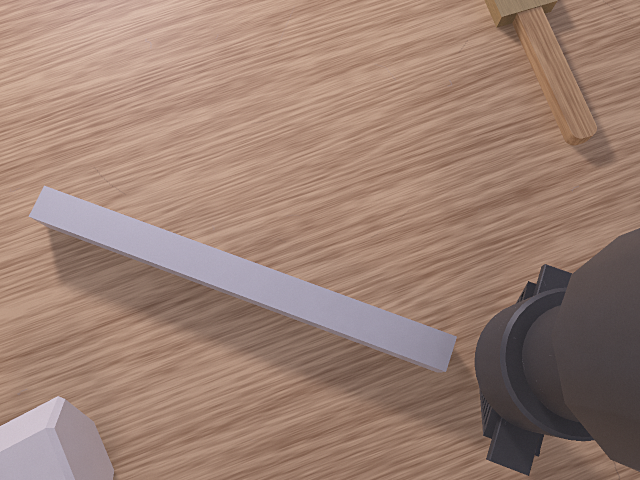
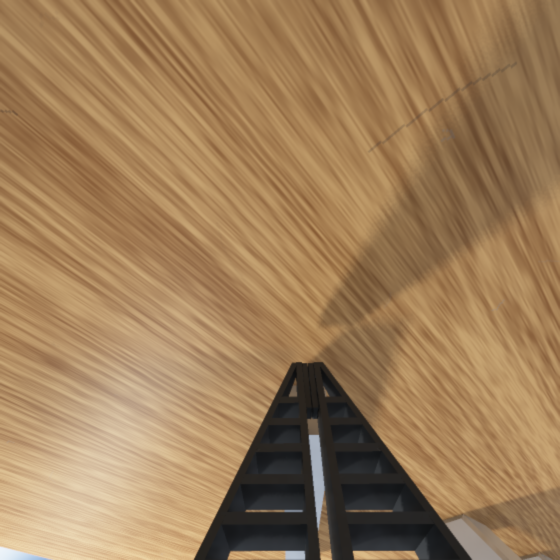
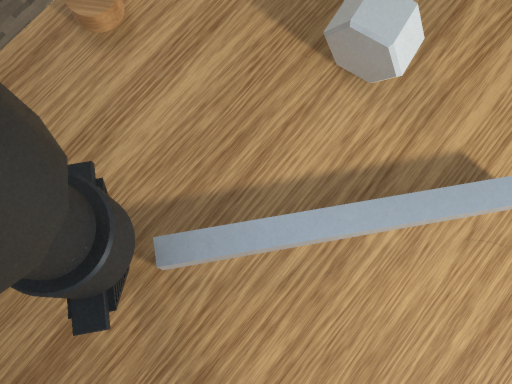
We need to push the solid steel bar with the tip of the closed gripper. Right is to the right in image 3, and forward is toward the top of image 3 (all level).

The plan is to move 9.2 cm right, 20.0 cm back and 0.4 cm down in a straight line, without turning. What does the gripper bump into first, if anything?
Nothing
